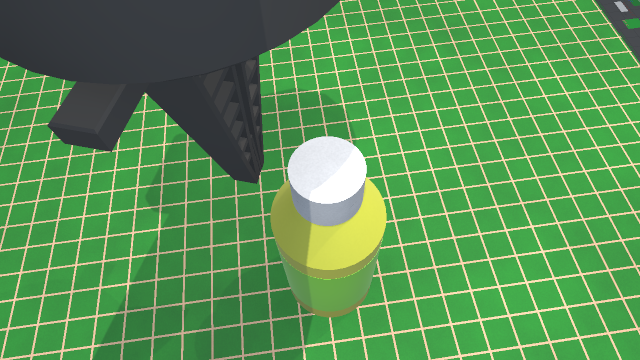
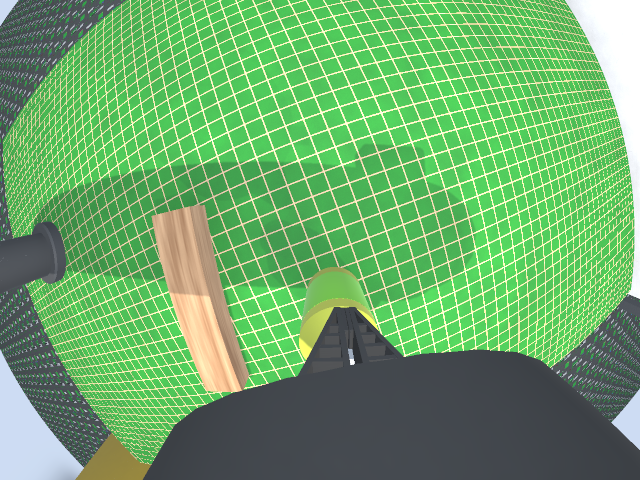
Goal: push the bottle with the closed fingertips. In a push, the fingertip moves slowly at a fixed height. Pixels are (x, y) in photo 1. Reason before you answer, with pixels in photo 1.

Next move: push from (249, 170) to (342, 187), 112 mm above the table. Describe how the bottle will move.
Center of mass: (329, 242)
The push is 112 mm up, and the edge of the base is 25 mm past the center of mass.
Tipping takes table friction over about 0.2, and most tables have more.
Answer: It starts to tip over.
